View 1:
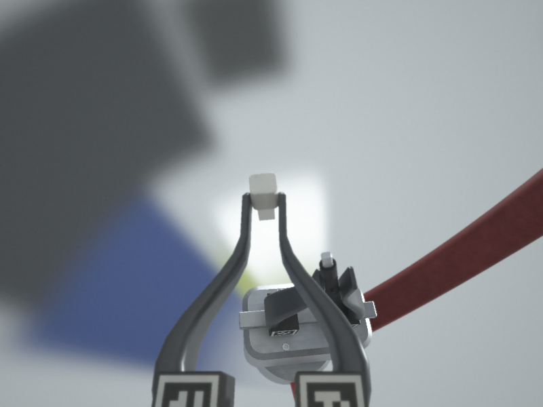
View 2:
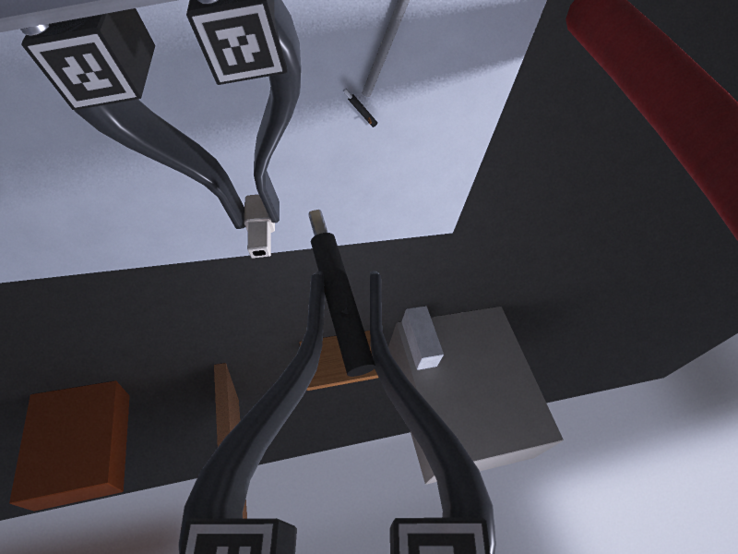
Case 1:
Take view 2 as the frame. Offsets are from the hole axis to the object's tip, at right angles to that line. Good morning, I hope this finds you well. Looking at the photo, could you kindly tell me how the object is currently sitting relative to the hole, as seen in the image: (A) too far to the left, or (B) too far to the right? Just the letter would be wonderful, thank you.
B
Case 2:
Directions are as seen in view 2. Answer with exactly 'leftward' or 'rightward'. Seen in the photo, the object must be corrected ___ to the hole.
leftward
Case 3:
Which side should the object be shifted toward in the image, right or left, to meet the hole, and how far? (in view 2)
Left, 18.2 mm
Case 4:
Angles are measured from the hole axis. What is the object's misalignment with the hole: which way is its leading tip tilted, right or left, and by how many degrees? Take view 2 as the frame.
Left, 9 degrees
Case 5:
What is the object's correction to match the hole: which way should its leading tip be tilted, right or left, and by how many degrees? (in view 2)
Right, 9 degrees
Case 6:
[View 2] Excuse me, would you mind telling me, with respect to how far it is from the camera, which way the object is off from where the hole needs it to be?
Too near the camera
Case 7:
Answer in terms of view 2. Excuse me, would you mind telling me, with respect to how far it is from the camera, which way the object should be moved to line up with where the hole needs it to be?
Farther from the camera
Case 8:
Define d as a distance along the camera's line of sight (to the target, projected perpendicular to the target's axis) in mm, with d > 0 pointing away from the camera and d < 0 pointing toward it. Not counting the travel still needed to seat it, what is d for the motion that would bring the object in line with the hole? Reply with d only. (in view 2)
22.9
